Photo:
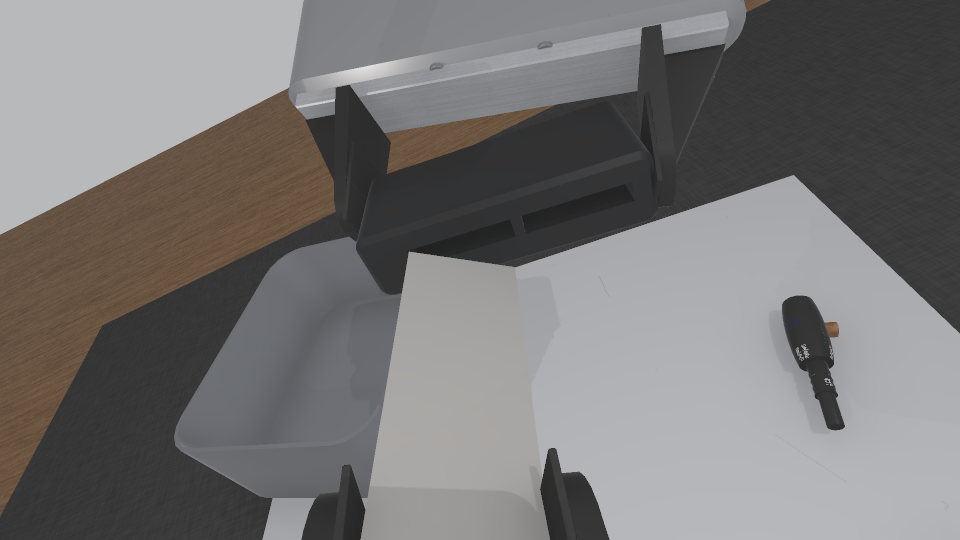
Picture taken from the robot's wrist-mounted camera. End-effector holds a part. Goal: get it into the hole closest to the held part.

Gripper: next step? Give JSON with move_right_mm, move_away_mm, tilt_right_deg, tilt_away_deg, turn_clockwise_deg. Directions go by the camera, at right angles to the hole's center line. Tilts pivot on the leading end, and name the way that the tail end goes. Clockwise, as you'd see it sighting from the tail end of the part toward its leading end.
{"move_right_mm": 0.1, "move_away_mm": -0.1, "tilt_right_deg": 2, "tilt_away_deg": 2, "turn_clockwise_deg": -29}
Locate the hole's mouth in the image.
(460, 243)
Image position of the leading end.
(461, 264)
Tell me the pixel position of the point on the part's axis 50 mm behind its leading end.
(458, 434)
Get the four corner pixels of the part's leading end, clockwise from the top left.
(408, 251), (514, 266), (511, 277), (407, 263)
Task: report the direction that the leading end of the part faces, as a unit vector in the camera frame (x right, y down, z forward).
[-0.02, -0.60, 0.80]
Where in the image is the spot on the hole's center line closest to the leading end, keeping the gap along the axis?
(461, 264)
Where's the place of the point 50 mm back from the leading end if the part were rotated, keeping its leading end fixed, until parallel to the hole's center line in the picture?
(469, 439)
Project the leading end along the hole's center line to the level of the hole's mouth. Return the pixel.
(460, 244)
